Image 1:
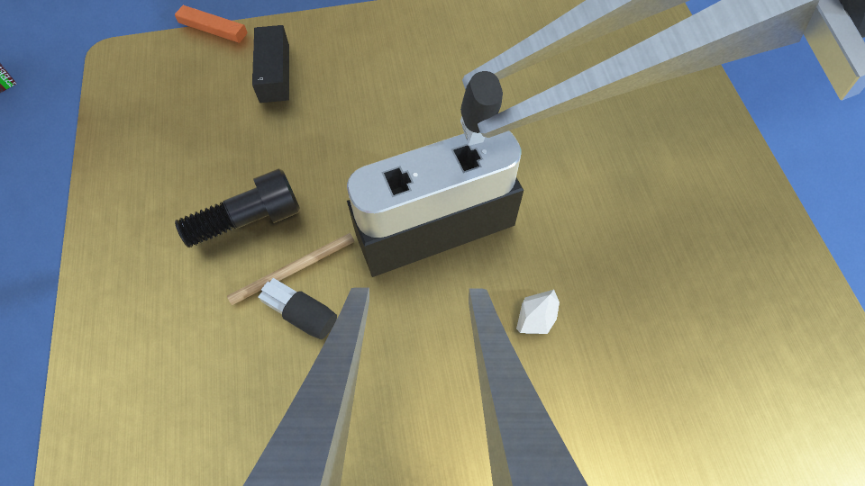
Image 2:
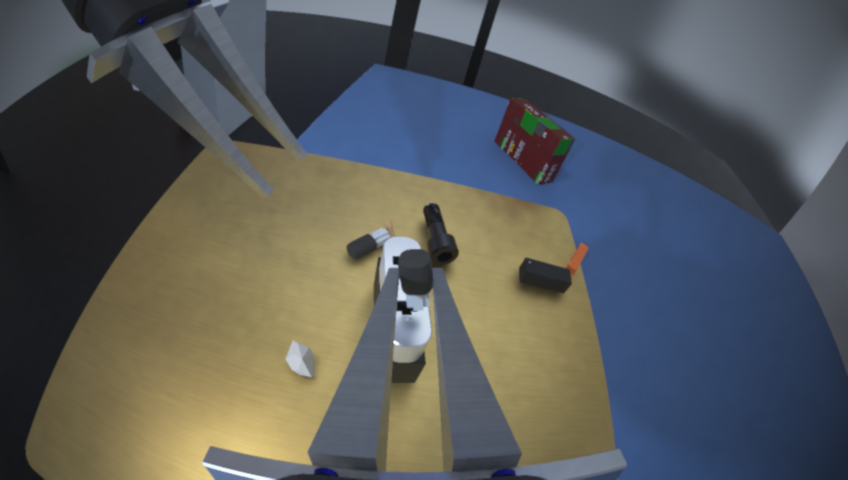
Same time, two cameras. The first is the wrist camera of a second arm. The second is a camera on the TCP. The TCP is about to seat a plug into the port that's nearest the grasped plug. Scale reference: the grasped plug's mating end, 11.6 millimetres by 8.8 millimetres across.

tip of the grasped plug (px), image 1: (471,131)
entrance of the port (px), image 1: (466,158)
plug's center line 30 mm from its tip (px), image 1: (483,97)
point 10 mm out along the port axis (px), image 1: (467,143)
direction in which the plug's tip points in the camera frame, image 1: [-0.08, 0.24, 0.97]
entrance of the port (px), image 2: (406,306)
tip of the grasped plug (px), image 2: (418,302)
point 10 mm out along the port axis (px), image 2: (409,296)
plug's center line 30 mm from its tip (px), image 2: (415,267)
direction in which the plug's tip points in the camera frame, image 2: [0.04, 0.67, 0.74]
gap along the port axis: 10.7 mm
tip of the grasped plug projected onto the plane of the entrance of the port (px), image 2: (414,312)
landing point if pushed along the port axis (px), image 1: (470,147)
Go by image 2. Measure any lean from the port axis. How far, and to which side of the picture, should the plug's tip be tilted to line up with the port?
13.6° to the left
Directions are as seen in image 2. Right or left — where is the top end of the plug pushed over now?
It is pushed over to the left.
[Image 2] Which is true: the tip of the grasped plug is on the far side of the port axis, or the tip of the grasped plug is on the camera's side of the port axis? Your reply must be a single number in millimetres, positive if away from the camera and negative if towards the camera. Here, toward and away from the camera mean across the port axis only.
-2.1
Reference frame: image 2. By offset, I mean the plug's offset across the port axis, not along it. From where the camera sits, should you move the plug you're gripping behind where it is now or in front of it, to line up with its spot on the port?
Behind
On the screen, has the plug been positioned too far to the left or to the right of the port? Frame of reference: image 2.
It has been positioned too far to the right.
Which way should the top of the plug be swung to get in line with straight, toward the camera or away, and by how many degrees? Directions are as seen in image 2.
Away from the camera, 4.7°
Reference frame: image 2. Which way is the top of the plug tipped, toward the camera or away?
toward
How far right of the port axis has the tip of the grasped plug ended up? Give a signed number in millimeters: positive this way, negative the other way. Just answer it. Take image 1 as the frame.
1.4
